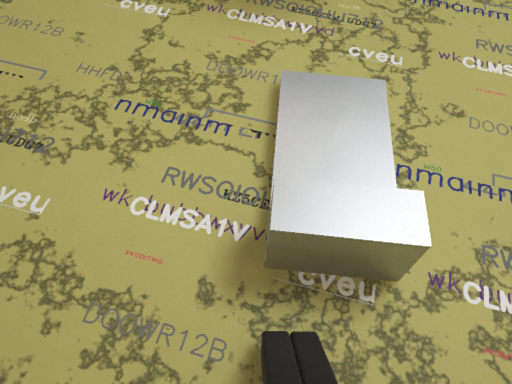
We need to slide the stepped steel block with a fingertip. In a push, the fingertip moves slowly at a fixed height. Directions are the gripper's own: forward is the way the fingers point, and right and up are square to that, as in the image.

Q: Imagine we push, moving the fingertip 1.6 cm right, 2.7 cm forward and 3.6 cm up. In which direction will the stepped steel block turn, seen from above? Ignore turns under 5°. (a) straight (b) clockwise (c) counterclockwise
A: a
